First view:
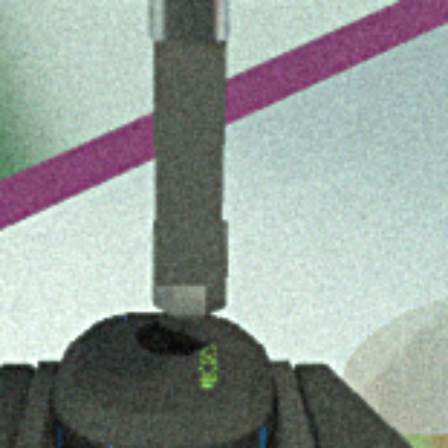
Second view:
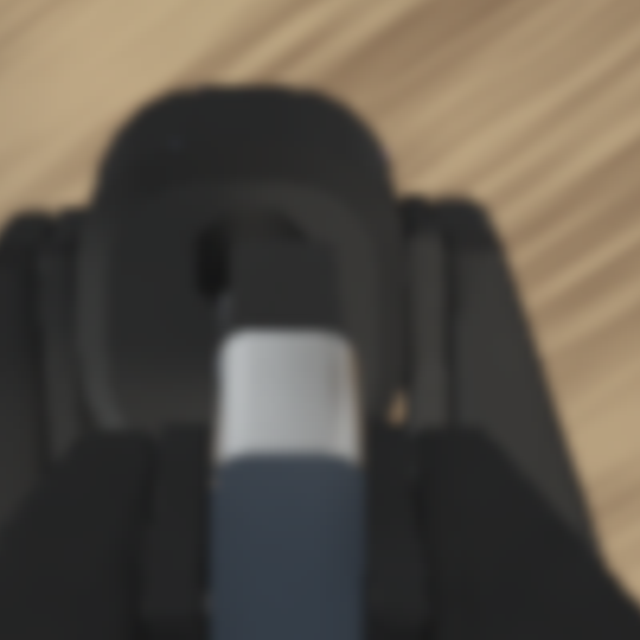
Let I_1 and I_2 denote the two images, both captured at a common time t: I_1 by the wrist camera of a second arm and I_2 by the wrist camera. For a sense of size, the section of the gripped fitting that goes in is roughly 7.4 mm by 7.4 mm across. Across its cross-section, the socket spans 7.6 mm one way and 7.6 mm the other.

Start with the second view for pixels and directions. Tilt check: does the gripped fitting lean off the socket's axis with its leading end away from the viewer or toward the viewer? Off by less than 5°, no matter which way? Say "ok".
ok

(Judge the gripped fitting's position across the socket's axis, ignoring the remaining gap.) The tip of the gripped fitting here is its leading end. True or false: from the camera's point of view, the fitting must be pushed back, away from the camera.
False

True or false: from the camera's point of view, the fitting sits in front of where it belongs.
False
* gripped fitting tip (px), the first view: [190, 300]
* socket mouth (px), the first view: [172, 336]
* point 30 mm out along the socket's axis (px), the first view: [173, 53]
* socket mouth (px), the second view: [253, 264]
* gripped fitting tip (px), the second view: [281, 318]
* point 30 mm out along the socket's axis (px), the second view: [248, 470]
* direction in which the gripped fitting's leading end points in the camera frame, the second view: [-0.01, -0.23, 0.97]
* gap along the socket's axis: 5.1 mm
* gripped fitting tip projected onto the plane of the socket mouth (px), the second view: [281, 288]
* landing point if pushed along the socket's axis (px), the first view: [189, 345]

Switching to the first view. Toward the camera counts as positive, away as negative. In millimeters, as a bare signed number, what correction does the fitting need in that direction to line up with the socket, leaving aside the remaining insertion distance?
-1.7

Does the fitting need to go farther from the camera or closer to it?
Farther from the camera, by 1.7 mm.
